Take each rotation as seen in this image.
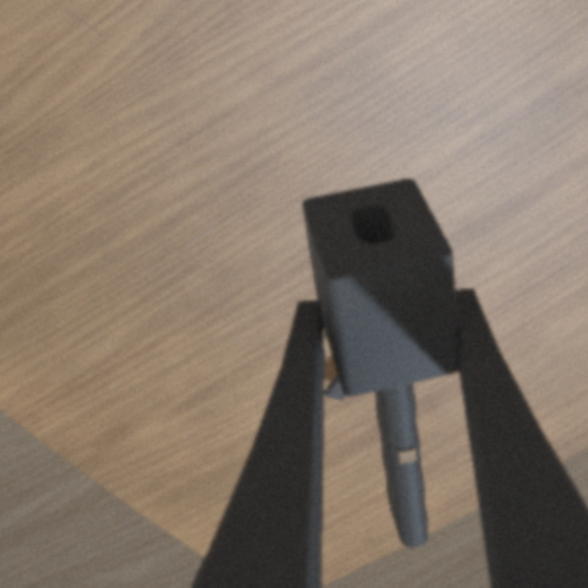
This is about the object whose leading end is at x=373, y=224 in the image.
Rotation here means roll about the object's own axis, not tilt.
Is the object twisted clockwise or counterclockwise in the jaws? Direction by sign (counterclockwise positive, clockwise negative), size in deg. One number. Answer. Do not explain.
11
